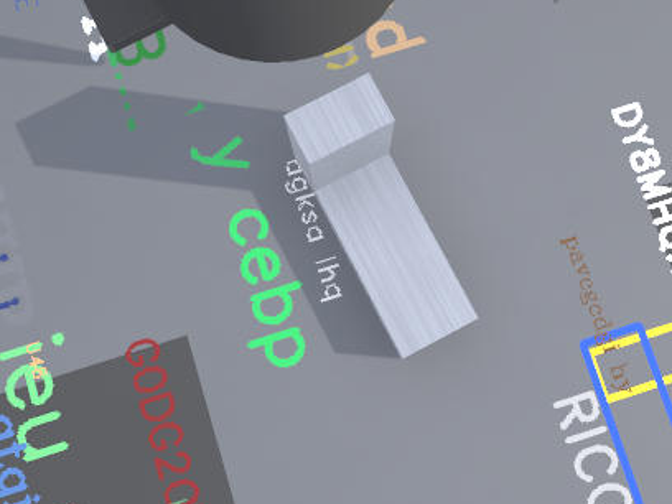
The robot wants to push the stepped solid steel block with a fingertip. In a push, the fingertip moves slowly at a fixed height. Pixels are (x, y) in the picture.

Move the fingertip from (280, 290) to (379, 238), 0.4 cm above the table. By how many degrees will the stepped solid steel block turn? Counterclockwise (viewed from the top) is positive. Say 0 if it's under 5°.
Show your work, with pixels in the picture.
In the picture, it goes mostly right.
The center of mass is at (367, 197). Projected to the push's height, it's at (366, 205).
The push's line passes below the center of mass.
Pushing right, below the center of mass, turns it counterclockwise.
Answer: 22
